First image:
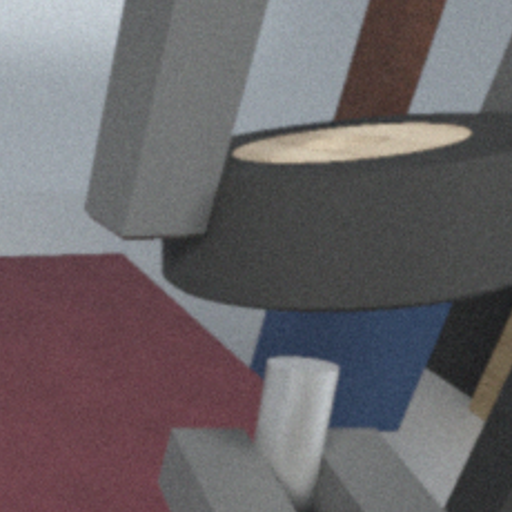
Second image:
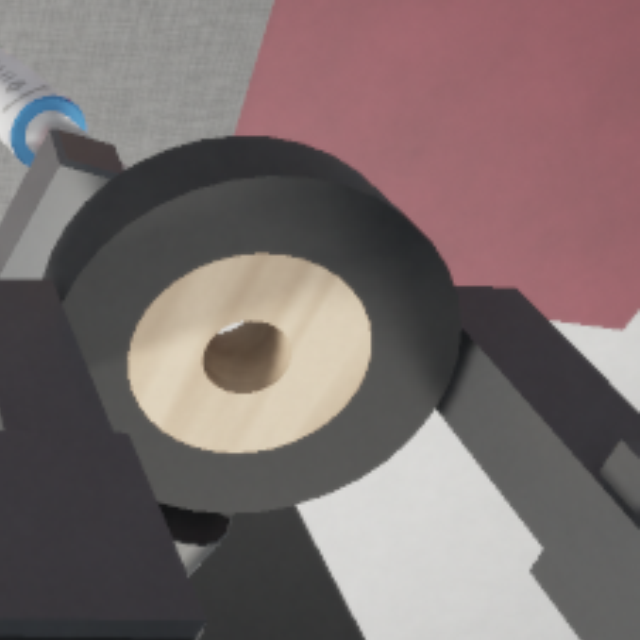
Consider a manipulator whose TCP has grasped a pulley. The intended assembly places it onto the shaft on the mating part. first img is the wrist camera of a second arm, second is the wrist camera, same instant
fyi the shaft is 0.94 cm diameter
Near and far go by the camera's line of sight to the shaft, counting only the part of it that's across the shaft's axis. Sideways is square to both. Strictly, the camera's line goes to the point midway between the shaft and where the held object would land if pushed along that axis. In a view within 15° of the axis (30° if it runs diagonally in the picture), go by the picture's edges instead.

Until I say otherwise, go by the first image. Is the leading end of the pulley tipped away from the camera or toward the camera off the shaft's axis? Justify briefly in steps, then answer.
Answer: If it were straight, the pulley would be seen about 84° from end-on
It's seen about 75° from end-on
Its tail end leans 84 - 75 = 9° toward the camera, so its leading end points away from the camera
=> away
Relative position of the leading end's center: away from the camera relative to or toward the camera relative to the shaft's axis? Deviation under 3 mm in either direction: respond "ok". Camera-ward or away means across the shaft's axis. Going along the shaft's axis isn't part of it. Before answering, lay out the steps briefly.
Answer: The first image: leading end at (334, 263), shaft at (302, 364)
The second image: leading end at (215, 300), shaft at (172, 248)
Let g be the gap along the axis, d the offset away from the first image's camera, and s the offset to the right in the first image
s ≈ 1.6 mm
In the first image it looks 14.2 mm out along the axis: 0.98 g + 0.21 d = 14.2
In the second image it looks 1.1 mm across the axis (down is positive): -1.0 d + 0.06 s = 1.1
Solving: g = 14.7 mm, d = -1.0 mm
=> ok
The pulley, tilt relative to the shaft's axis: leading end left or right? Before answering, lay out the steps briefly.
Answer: Leading end at (334, 263)
10 mm back along its center line: (341, 189)
If it were straight, that would be at (349, 187)
The difference has a component of 7.6 px left
At about 8.43 px/mm, that's 7.6 / 8.43 = 0.9 mm
Its tail end leans asin(0.9 / 10) = 5° that way, so its leading end points right
=> right
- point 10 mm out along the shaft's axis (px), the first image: (315, 296)
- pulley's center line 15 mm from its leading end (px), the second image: (244, 353)
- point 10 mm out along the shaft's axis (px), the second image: (200, 274)
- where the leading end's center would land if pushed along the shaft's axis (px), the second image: (174, 260)
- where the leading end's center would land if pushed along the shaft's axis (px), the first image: (314, 367)
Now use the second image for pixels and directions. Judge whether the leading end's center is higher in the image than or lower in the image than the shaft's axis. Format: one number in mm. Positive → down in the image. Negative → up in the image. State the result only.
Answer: 1.1
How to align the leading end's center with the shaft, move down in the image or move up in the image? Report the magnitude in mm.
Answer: up, 1.1 mm
